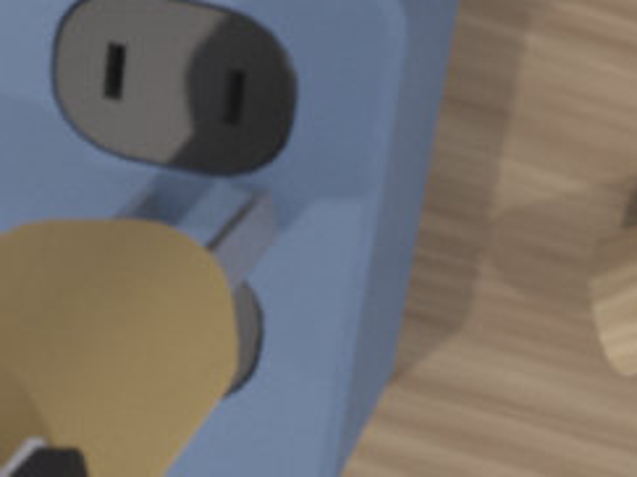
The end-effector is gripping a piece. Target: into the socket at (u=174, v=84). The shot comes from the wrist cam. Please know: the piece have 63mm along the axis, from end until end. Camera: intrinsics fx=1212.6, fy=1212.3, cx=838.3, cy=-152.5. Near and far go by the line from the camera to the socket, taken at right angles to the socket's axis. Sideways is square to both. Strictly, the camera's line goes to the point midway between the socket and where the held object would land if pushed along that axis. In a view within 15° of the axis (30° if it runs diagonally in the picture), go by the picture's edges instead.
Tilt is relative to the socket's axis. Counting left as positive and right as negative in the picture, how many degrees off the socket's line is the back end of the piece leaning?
2.2°

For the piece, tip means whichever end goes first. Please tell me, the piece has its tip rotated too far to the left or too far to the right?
Too far to the right.

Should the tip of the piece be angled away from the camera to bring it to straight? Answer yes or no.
no

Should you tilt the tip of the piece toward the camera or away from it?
toward

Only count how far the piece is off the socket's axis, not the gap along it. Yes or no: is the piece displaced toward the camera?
No

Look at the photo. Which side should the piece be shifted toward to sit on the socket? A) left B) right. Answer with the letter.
A

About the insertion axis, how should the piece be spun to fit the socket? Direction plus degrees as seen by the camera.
CW 14.2°

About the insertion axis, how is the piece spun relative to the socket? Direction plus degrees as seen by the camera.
CCW 14.2°
